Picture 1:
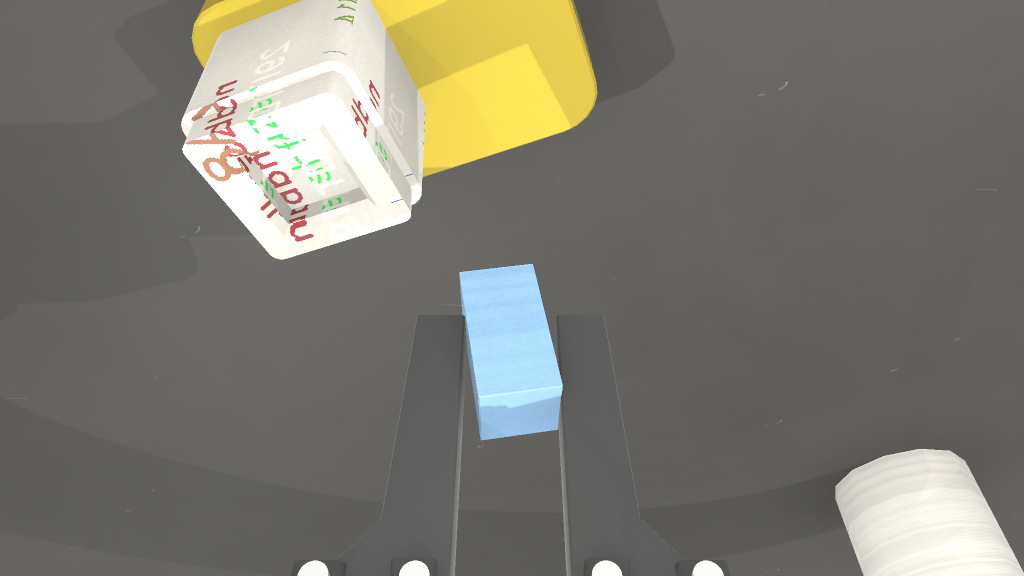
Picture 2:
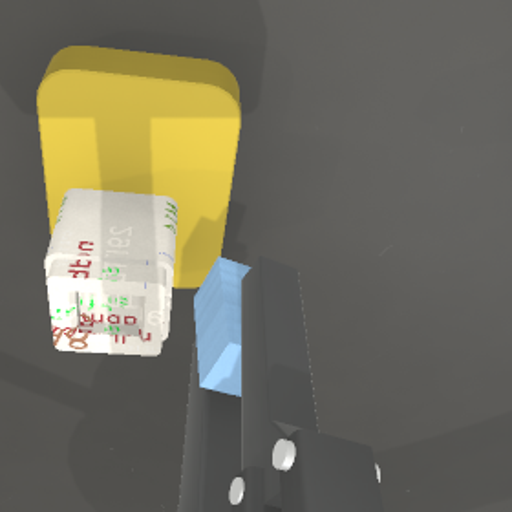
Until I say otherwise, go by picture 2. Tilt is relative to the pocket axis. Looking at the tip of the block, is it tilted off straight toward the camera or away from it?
Away
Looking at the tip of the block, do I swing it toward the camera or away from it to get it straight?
Toward
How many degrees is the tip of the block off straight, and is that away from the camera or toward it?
5.3°, away from the camera
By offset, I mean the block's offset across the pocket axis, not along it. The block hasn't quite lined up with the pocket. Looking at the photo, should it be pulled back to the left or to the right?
It should be pulled back to the left.
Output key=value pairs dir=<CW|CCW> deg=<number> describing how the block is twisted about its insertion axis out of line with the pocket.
dir=CW deg=19.7
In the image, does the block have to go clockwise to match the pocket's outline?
No.
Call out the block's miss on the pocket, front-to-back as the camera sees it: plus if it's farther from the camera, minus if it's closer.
-28.4 mm
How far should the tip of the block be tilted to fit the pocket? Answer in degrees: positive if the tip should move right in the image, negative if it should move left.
+3.5°
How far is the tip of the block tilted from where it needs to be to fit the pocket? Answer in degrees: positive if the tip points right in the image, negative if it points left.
-3.5°
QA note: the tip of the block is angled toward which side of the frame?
Left
